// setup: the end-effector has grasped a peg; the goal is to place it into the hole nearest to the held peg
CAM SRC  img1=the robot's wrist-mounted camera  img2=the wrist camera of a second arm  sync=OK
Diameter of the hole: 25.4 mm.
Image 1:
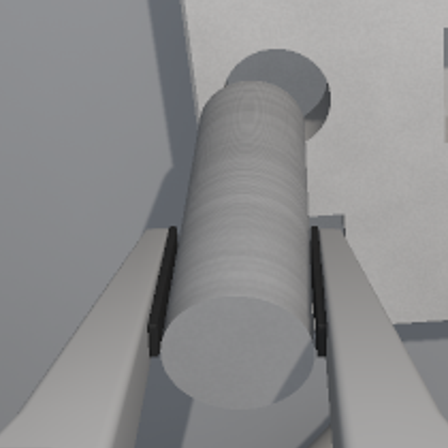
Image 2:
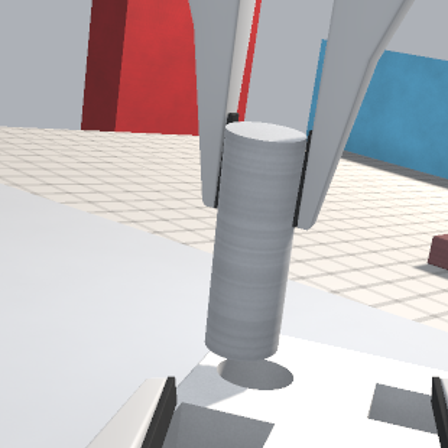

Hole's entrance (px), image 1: x=276, y=100
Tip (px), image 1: x=252, y=127
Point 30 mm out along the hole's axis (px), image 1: x=275, y=156
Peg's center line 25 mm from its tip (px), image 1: x=248, y=190
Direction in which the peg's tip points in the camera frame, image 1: [0.01, -0.49, 0.87]
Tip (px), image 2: x=241, y=343
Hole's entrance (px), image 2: x=255, y=372
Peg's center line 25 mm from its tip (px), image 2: x=250, y=272
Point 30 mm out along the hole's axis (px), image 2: x=269, y=286
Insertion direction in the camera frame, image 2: [-0.17, 0.95, 0.27]
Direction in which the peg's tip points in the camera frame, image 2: [-0.15, 0.92, 0.37]
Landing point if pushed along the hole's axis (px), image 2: x=237, y=371
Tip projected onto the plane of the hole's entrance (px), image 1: x=253, y=110
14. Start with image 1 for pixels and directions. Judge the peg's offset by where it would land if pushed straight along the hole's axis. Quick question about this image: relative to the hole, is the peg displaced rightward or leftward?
It's displaced leftward.
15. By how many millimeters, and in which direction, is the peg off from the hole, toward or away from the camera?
2.8 mm away from the camera
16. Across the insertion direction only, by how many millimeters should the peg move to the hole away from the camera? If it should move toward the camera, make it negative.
-2.8 mm
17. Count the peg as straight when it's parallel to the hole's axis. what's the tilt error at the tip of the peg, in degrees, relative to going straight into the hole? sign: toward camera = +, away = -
+6.4°
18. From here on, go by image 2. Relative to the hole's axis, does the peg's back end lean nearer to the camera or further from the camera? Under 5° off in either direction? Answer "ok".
Nearer
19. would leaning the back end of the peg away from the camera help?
yes
